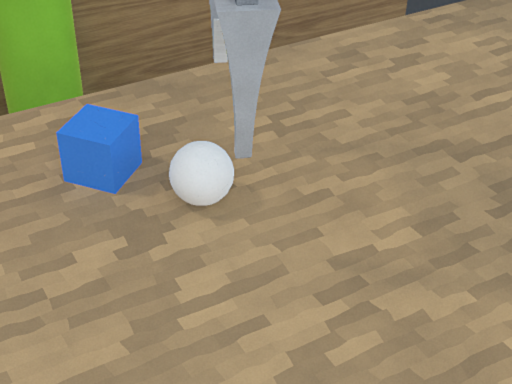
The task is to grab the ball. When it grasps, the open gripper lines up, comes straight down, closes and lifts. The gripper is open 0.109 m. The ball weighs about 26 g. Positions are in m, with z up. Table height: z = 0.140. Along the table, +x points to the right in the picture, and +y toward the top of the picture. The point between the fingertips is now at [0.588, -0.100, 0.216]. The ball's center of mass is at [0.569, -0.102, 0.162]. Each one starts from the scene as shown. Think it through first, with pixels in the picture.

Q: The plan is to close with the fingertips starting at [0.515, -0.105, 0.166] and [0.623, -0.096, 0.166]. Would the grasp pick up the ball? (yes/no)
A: Open fingertips: [119, 169] and [282, 164]
Their height above the table: 0.026 m
Way in: clear.
The fingers overlap it by 0.018 m from their tips.
Width at the pads: 0.041 m
Once gripped, the pads press on it about 10° from head-on.
Weight: about 26 g
Center of mass: [201, 173], 0.001 m horizontally from the middle of where it's gripped
The pads can hold that.
Answer: yes

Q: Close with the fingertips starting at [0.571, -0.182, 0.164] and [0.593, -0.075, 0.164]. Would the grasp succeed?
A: Open fingertips: [197, 250] and [237, 149]
Their height above the table: 0.024 m
Way in: clear.
The fingers overlap it by 0.015 m from their tips.
They only catch its edge, so the first finger pushes it aside.
Answer: No.

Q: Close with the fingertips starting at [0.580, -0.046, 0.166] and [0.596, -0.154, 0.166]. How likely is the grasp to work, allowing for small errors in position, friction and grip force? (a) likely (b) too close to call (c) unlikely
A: Open fingertips: [221, 124] and [241, 218]
Their height above the table: 0.026 m
Way in: clear.
The fingers overlap it by 0.012 m from their tips.
They meet a corner or a slope.
That's too steep for friction to hold.
Answer: c

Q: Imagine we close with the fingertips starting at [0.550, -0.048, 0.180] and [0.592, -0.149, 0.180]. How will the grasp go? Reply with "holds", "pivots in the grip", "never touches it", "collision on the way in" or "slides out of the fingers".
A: Open fingertips: [178, 107] and [234, 194]
Their height above the table: 0.040 m
Way in: clear.
The fingers overlap it by 0.003 m from their tips.
They meet a corner or a slope.
That's too steep for friction to hold.
Answer: slides out of the fingers

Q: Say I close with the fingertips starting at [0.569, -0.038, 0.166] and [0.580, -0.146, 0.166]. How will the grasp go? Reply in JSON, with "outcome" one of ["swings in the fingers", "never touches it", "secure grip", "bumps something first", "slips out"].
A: Open fingertips: [205, 117] and [214, 209]
Their height above the table: 0.026 m
Way in: clear.
The fingers overlap it by 0.017 m from their tips.
Width at the pads: 0.041 m
Once gripped, the pads press on it about 15° from head-on.
Weight: about 26 g
Center of mass: [201, 173], 0.006 m horizontally from the middle of where it's gripped
The pads can hold that.
Answer: {"outcome": "secure grip"}

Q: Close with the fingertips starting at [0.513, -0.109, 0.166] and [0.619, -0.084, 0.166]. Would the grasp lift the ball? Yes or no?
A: Open fingertips: [116, 173] and [275, 154]
Their height above the table: 0.026 m
Way in: clear.
The fingers overlap it by 0.018 m from their tips.
Width at the pads: 0.041 m
Once gripped, the pads press on it about 15° from head-on.
Weight: about 26 g
Center of mass: [201, 173], 0.005 m horizontally from the middle of where it's gripped
The pads can hold that.
Answer: Yes

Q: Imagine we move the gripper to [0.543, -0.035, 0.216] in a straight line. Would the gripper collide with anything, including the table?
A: Path of the gripper's tip: [230, 103] to [168, 54]
Height above the table: 0.076 m to 0.076 m
Nothing is in the way.
Answer: No.
